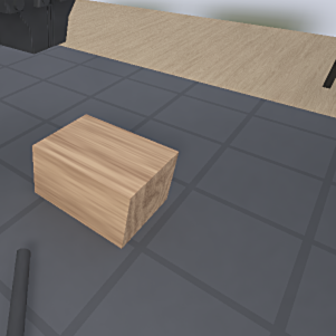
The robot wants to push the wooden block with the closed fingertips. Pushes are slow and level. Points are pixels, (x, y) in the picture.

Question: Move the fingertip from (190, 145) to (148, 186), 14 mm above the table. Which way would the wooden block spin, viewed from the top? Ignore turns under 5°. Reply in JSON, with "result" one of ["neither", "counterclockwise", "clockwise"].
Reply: {"result": "clockwise"}
